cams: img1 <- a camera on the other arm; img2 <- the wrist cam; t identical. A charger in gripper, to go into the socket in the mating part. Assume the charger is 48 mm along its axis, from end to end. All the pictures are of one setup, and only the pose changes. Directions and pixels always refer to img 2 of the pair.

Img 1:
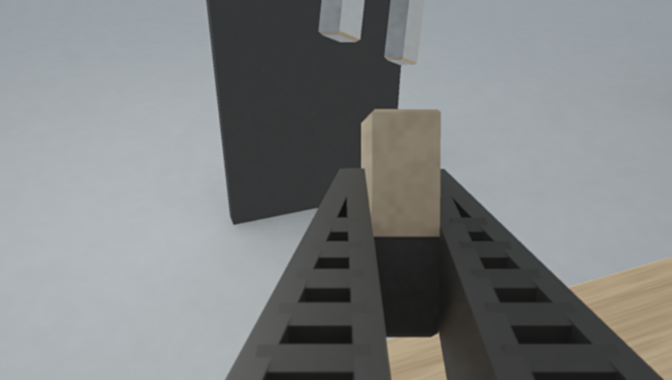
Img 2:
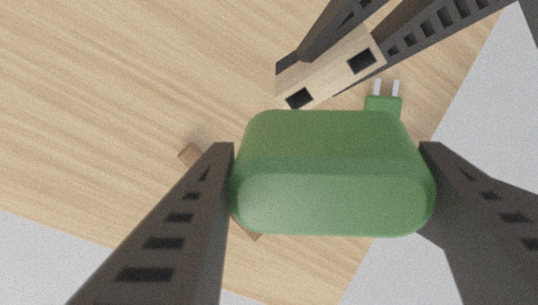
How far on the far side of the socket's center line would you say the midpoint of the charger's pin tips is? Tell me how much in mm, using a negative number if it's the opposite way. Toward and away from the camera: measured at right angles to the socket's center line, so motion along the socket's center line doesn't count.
5.1
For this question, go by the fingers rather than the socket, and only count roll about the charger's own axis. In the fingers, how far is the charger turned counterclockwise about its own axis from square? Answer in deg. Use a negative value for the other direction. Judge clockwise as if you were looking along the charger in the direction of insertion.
-0.1
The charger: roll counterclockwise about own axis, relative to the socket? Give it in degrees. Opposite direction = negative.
-33.7
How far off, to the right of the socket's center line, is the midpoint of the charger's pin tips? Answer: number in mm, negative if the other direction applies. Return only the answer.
-4.4
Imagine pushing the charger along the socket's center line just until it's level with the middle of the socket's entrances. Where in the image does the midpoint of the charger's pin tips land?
[318, 99]

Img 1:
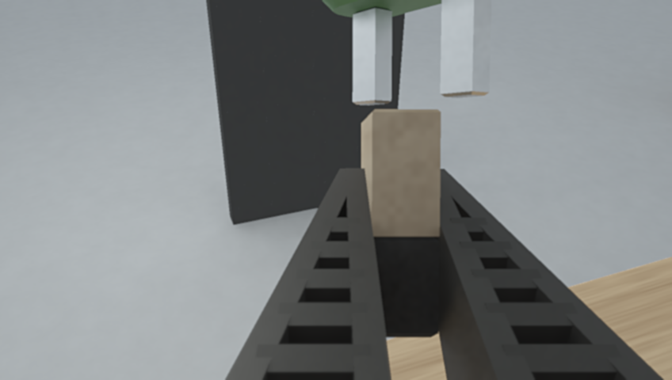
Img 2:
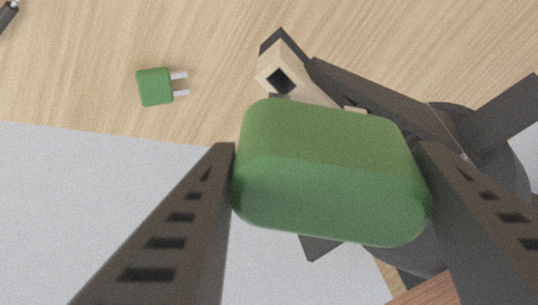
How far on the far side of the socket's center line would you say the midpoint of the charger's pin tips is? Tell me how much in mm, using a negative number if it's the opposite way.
-1.7
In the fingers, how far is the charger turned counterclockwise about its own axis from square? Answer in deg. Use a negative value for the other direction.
-11.6
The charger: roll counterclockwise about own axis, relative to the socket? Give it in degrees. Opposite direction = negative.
36.9
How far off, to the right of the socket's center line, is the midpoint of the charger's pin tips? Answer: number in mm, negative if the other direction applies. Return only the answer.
2.8
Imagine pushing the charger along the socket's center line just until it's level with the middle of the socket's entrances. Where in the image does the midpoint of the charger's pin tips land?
[315, 102]
